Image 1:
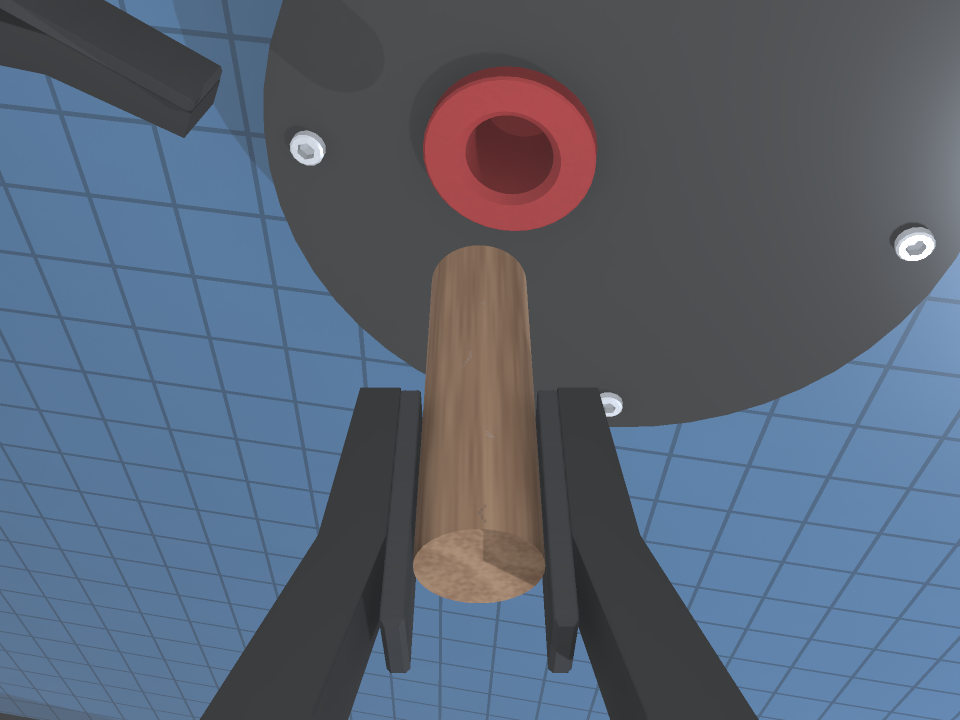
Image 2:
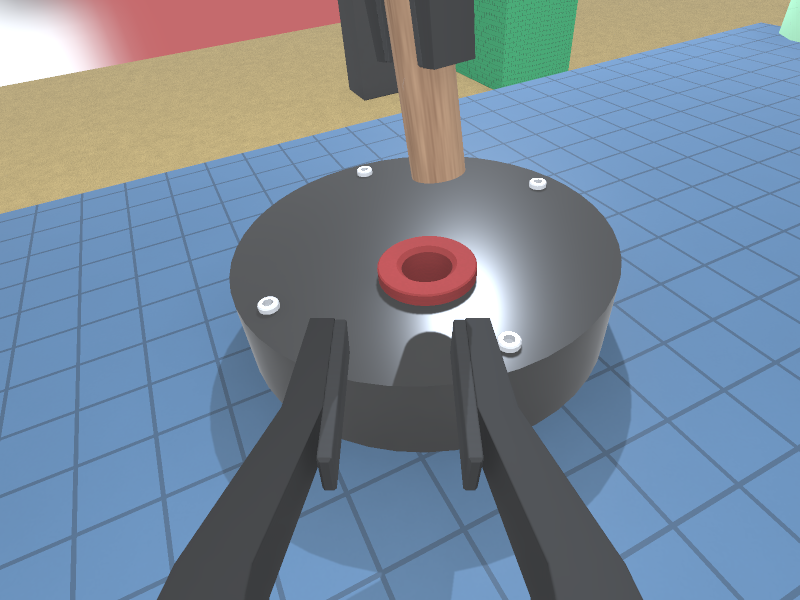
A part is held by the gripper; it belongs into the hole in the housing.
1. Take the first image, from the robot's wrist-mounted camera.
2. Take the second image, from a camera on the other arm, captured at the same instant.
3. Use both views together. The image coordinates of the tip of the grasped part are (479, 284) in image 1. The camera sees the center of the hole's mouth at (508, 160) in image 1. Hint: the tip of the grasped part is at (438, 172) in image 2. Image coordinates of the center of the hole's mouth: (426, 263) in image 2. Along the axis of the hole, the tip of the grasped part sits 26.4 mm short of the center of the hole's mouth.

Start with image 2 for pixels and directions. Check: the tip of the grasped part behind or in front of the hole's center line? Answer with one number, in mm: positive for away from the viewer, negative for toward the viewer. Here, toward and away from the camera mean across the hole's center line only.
1.5
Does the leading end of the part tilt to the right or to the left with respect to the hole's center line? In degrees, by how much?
right, 5°
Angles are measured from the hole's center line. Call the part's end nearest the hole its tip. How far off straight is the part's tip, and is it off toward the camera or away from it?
7°, toward the camera
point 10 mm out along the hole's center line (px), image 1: (499, 195)
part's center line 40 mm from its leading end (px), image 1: (479, 517)
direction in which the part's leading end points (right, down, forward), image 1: [0.00, -0.68, 0.73]
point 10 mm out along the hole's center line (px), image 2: (425, 232)
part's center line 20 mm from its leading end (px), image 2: (427, 87)
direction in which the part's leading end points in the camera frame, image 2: [0.16, 0.82, 0.54]
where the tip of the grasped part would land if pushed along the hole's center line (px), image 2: (440, 259)
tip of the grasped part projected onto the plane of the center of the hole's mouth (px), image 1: (503, 182)
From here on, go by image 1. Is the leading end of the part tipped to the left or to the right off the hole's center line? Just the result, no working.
left
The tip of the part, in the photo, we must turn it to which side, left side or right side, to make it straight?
right
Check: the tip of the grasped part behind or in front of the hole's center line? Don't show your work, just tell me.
behind
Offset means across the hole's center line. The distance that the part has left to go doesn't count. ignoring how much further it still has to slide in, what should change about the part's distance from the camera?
make it closer
